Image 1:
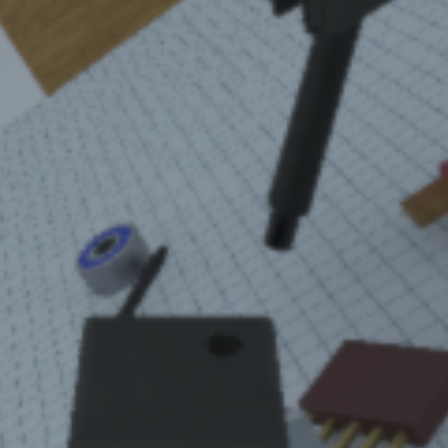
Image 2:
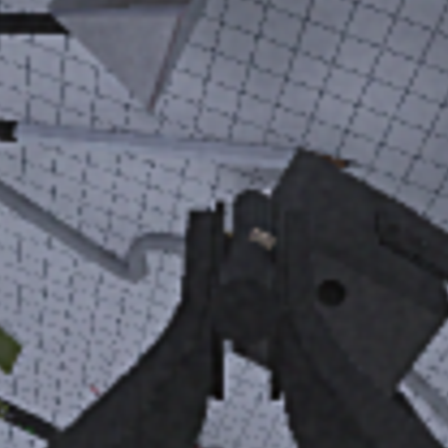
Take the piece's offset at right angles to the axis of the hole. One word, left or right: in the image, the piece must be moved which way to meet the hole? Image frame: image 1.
left
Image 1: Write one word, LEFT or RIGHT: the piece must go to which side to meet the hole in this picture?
LEFT
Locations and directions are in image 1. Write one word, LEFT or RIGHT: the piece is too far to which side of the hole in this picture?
RIGHT
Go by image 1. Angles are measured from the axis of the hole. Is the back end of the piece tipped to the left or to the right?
right
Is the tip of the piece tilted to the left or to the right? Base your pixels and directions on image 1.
The tip is tilted to the left.
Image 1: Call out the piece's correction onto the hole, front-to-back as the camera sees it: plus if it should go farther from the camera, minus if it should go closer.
-21.9 mm
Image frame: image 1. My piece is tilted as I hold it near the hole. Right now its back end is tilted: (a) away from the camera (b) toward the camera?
a
